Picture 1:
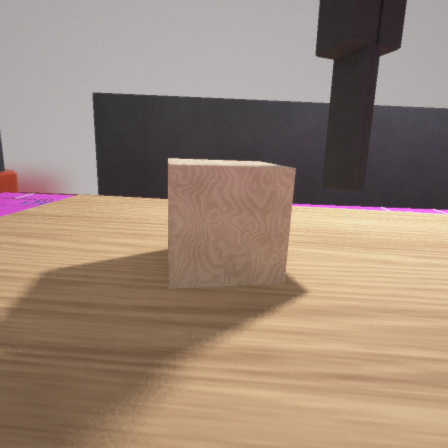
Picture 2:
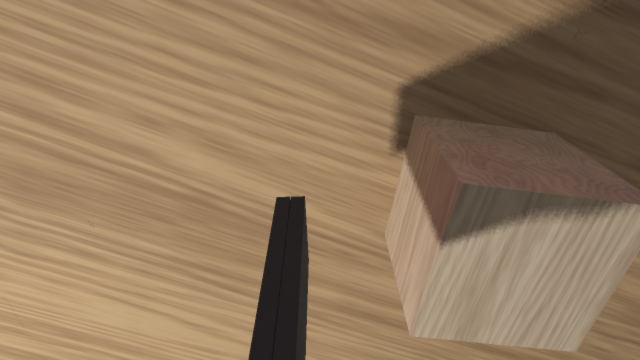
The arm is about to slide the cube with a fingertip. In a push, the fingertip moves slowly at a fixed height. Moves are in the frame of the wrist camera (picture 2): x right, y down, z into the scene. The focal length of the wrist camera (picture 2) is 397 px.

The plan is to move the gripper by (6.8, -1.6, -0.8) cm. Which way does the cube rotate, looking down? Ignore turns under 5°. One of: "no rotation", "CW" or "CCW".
CW

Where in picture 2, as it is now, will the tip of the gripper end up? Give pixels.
(529, 176)

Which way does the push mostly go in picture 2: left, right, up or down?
right
